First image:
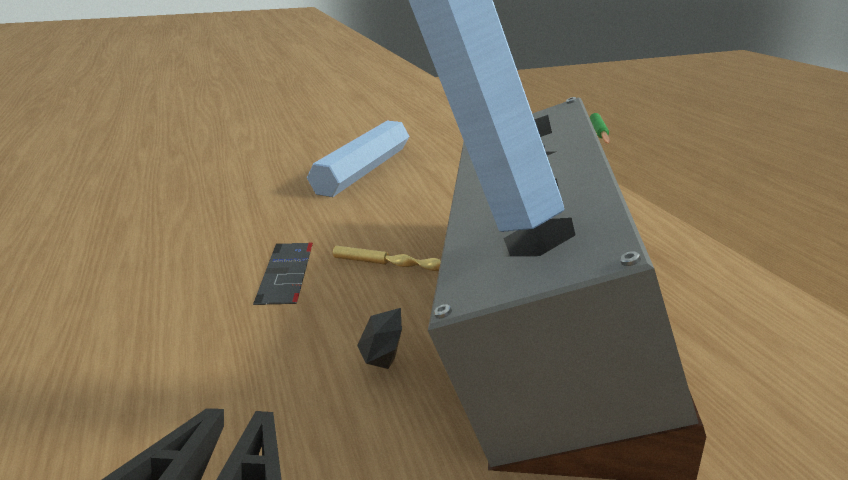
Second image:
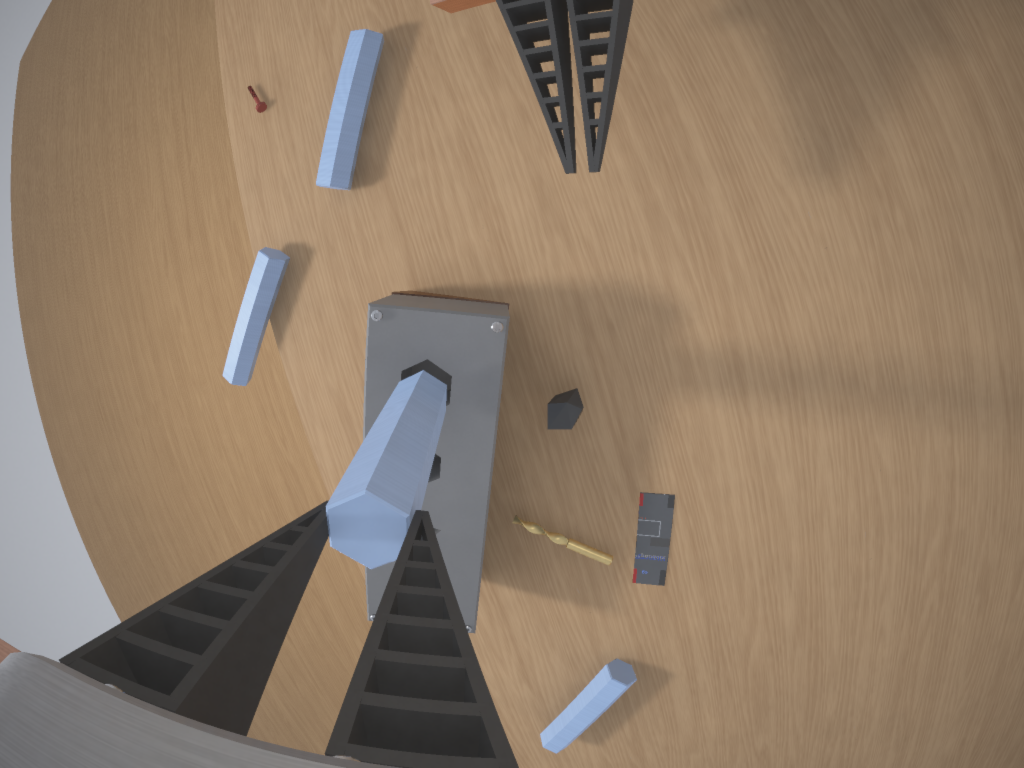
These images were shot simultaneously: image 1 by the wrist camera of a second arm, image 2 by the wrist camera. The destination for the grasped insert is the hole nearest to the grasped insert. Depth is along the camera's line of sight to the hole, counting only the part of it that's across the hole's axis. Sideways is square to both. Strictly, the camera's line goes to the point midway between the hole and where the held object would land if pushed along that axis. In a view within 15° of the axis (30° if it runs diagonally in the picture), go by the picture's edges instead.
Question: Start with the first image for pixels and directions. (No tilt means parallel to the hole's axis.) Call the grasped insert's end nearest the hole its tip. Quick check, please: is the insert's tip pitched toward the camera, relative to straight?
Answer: Yes
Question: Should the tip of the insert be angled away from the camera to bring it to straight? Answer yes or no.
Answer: yes
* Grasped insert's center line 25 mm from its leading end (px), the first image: [507, 151]
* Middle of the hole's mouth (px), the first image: [537, 236]
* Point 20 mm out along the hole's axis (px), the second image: [419, 399]
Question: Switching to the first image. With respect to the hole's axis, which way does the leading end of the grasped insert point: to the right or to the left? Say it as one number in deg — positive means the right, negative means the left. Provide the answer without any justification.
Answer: 1
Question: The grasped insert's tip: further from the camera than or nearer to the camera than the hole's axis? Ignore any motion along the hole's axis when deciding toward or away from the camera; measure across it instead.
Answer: Further
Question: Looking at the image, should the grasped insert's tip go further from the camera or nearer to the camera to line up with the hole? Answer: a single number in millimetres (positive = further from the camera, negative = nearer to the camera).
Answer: -2.1
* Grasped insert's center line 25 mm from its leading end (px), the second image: [415, 414]
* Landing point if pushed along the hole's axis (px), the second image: [425, 391]
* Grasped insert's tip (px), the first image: [531, 215]
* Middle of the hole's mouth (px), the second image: [425, 387]
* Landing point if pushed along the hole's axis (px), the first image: [537, 234]
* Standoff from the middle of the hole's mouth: 7.9 mm
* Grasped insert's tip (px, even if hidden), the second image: [422, 396]
